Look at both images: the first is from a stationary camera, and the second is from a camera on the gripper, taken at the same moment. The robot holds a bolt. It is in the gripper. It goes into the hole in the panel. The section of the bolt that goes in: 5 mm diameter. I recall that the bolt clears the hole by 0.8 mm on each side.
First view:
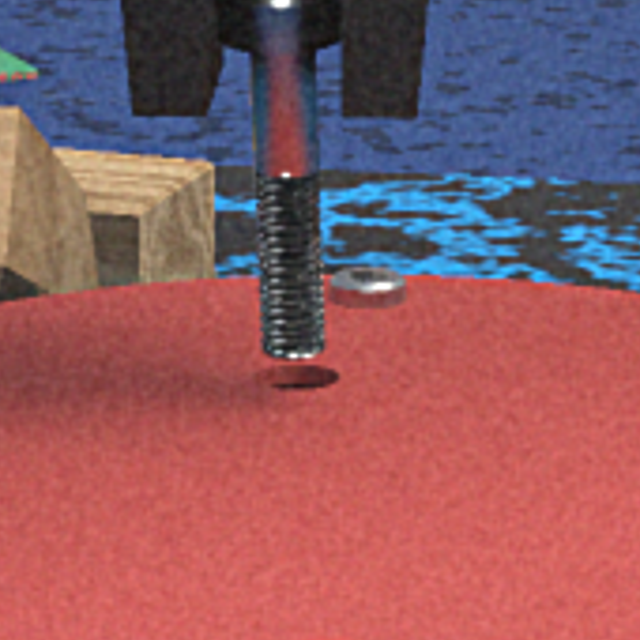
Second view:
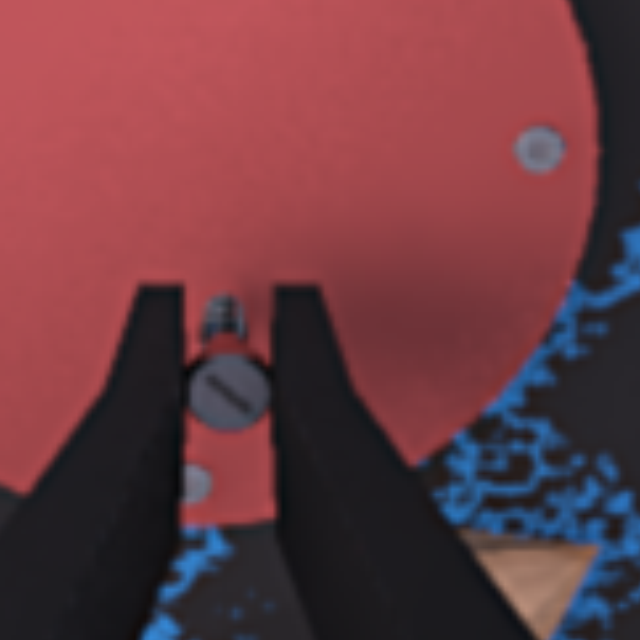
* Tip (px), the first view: (293, 349)
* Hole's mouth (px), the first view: (297, 377)
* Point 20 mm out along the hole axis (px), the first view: (295, 117)
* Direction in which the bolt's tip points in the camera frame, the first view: [0.03, 0.87, 0.49]
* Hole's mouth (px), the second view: (223, 333)
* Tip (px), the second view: (223, 311)
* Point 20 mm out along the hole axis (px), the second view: (223, 404)
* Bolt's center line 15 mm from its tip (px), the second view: (226, 353)
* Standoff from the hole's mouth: 3.6 mm
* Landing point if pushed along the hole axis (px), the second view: (223, 300)
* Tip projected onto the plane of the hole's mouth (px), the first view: (293, 395)
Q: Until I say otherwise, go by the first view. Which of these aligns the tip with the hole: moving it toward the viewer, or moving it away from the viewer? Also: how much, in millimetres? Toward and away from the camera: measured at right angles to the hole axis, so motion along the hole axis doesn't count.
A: 4.8 mm away
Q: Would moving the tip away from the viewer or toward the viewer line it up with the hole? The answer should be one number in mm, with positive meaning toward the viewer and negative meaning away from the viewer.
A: -4.8
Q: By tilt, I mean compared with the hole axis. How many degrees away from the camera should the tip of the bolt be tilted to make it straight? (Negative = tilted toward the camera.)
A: -5°
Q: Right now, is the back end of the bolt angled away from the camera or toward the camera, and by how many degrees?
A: Toward the camera, 5 degrees
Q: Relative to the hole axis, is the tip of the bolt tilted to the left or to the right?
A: Right
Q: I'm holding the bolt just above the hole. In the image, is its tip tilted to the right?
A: Yes
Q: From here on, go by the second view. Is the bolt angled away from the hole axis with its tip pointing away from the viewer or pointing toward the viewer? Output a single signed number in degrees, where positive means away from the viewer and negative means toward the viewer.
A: +5
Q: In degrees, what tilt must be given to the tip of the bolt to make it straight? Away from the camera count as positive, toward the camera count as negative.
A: -5°
